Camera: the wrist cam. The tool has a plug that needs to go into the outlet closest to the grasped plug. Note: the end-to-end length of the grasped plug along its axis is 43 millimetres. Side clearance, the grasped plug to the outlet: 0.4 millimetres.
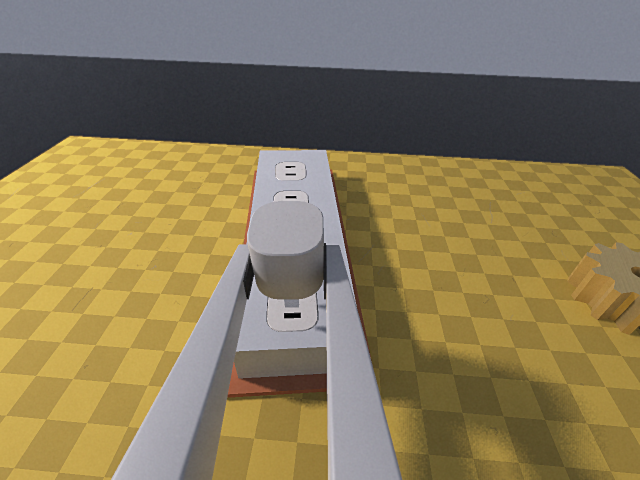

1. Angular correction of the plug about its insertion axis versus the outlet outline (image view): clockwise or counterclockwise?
counterclockwise

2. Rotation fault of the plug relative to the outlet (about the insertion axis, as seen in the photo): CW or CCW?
CW

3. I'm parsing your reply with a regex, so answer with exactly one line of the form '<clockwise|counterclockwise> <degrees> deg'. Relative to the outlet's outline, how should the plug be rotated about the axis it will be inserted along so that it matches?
counterclockwise 4 deg

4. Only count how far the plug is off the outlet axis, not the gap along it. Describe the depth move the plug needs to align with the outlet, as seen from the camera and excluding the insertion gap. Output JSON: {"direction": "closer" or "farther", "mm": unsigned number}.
{"direction": "farther", "mm": 2.7}

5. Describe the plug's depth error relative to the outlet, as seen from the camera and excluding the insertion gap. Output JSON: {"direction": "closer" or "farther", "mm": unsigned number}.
{"direction": "closer", "mm": 2.7}

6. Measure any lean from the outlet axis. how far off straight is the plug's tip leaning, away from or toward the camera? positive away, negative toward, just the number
+3°

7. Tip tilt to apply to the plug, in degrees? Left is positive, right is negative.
+2°

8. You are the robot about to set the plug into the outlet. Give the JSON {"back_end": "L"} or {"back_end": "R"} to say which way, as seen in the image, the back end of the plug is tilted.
{"back_end": "L"}

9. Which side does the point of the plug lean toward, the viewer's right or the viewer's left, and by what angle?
The viewer's right, 2°
